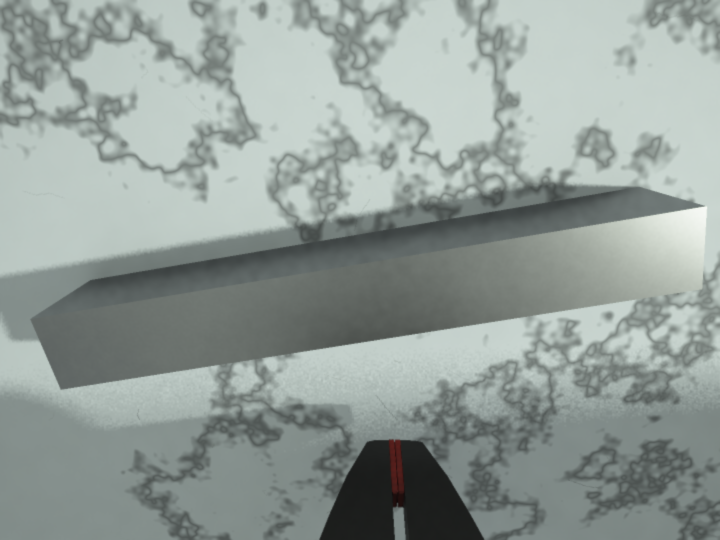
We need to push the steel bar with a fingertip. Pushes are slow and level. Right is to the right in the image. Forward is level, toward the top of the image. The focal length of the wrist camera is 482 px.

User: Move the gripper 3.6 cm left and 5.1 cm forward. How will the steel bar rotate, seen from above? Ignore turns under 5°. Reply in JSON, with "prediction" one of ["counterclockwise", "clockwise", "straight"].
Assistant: {"prediction": "clockwise"}

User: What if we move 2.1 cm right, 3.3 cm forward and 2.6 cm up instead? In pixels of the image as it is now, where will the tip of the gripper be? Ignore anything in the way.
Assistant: (507, 401)

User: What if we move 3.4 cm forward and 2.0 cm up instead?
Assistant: (403, 379)
